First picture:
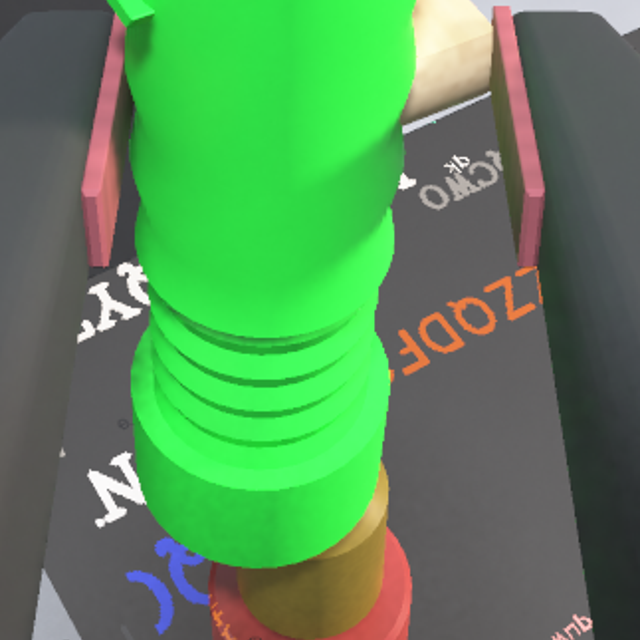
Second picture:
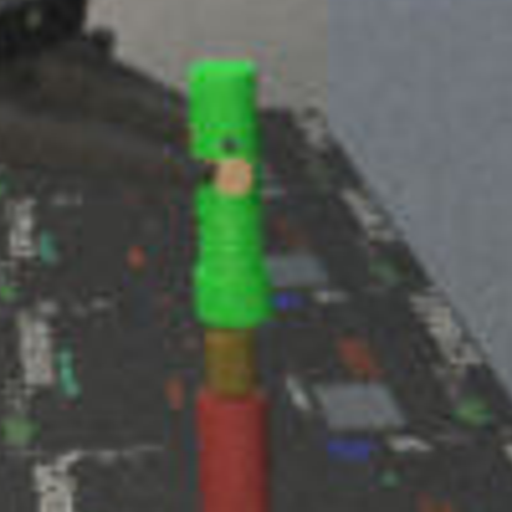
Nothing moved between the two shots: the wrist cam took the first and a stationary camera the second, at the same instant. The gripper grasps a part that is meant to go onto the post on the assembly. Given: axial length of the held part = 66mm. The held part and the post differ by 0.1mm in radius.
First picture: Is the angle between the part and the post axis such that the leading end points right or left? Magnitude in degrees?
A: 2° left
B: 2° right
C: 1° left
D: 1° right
A
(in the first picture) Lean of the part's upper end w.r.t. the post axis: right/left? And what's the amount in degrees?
right, 2°
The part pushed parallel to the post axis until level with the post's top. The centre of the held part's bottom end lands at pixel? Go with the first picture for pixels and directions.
[258, 474]
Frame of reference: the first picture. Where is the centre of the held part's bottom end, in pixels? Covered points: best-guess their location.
[258, 458]
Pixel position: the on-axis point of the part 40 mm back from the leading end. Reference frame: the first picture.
[268, 107]
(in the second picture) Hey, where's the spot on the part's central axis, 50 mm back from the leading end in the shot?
[225, 127]
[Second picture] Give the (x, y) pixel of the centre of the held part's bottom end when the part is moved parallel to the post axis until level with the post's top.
[236, 322]
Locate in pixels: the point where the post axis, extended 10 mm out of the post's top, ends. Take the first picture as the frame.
[309, 404]
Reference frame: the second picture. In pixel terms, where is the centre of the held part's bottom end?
[236, 313]
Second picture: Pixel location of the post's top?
[230, 327]
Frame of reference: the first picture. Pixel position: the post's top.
[309, 474]
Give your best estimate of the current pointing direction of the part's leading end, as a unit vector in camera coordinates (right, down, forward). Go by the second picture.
[0.09, 0.97, 0.20]
